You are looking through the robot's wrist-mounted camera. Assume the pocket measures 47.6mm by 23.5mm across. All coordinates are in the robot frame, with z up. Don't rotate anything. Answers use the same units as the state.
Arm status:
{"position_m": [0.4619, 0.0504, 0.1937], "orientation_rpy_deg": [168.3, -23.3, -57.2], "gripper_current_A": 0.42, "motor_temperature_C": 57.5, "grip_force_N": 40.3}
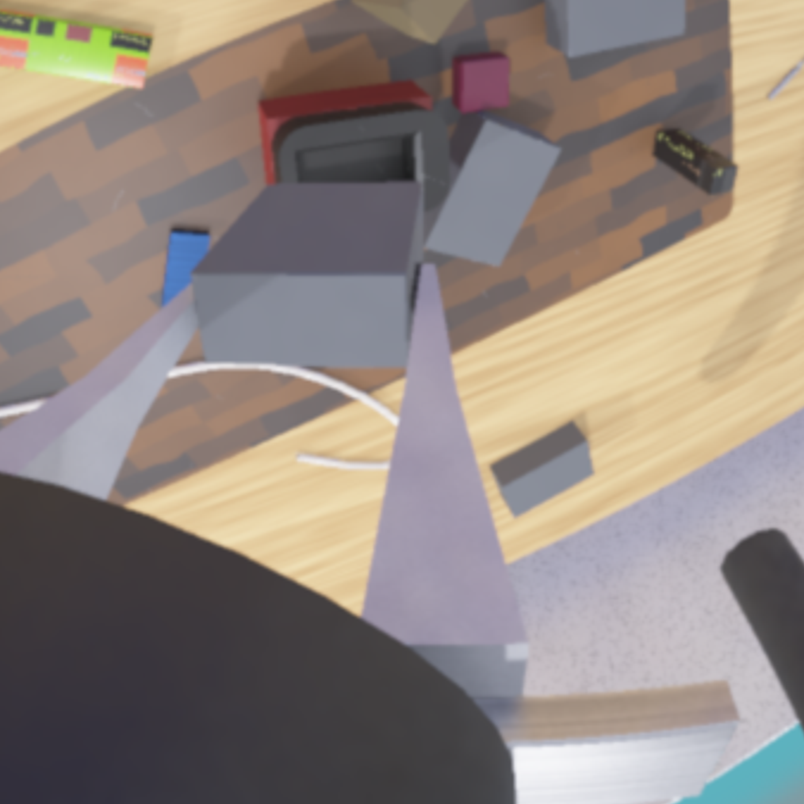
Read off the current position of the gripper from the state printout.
[0.4619, 0.0504, 0.1937]
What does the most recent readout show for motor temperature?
57.5 C
